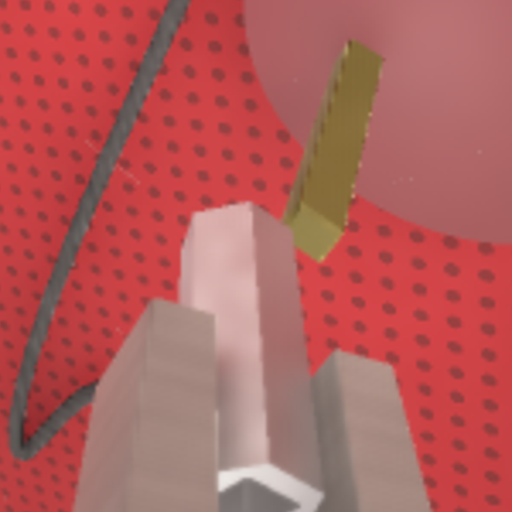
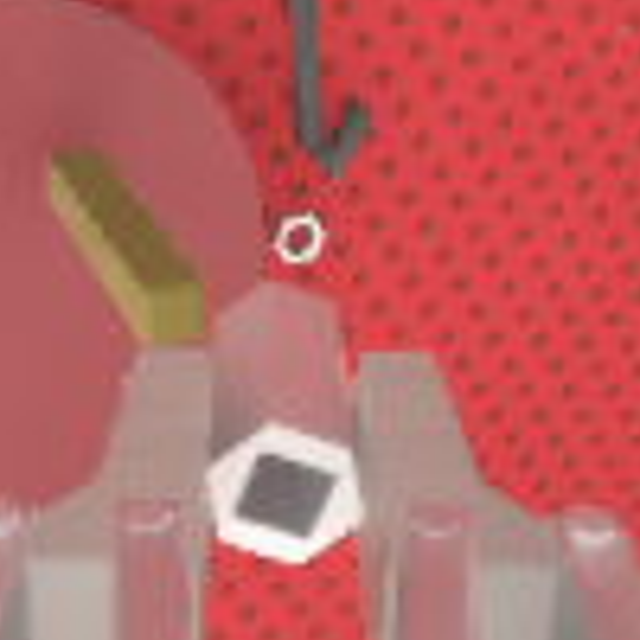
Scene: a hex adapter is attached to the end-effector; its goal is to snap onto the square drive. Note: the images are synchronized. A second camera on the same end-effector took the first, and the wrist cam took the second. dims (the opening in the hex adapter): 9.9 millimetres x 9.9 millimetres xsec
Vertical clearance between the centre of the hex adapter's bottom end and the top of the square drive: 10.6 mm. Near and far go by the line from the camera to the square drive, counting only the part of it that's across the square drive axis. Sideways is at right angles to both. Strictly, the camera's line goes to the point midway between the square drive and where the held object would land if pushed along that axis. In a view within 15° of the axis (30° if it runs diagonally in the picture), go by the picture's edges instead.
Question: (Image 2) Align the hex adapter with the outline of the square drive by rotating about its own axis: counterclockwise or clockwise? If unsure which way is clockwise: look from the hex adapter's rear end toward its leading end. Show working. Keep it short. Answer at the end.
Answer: Across its leading end, its midline runs from (219, 319) to (341, 359)
Matched to the square drive, that would run from (215, 338) to (345, 340)
So it's rolled about 20° clockwise
Final answer: counterclockwise

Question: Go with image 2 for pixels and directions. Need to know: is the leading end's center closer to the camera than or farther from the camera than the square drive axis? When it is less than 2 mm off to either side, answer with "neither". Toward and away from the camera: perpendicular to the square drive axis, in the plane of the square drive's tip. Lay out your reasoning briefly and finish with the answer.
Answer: Image 2: leading end at (280, 339), square drive at (176, 316)
Image 1: leading end at (235, 239), square drive at (308, 236)
Let g be the gap along the axis, d the offset away from image 2's camera, and s the offset to the right in image 2
s ≈ 9.7 mm
In image 2 it looks 11.3 mm out along the axis: 0.54 g + 0.84 d - 0.04 s = 11.3
In image 1 it looks 5.0 mm out along the axis: 0.71 g - 0.67 d + 0.22 s = 5.0
Solving: g = 10.7 mm, d = 7.0 mm
Final answer: farther

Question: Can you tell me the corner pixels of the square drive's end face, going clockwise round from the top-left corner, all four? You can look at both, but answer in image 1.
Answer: (299, 209), (338, 235), (317, 262), (280, 236)

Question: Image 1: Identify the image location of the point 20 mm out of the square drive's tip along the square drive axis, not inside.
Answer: (281, 332)

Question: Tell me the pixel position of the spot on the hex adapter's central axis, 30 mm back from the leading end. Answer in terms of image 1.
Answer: (244, 443)

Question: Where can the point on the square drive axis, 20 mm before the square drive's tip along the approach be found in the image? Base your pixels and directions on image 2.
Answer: (224, 382)

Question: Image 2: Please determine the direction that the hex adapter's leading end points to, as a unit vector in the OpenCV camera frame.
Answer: [0.00, -0.35, 0.94]

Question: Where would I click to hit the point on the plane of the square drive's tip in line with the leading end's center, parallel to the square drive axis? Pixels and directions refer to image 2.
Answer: (253, 307)

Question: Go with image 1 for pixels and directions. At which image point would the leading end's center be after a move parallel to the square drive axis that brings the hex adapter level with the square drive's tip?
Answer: (253, 195)

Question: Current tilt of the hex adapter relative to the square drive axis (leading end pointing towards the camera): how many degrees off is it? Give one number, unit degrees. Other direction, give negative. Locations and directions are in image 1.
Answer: 4

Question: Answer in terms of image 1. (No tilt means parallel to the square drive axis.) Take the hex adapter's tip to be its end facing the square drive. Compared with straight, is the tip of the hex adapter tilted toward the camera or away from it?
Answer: The tip is tilted 4° toward the camera.

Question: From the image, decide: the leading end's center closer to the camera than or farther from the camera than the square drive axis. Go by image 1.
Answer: closer
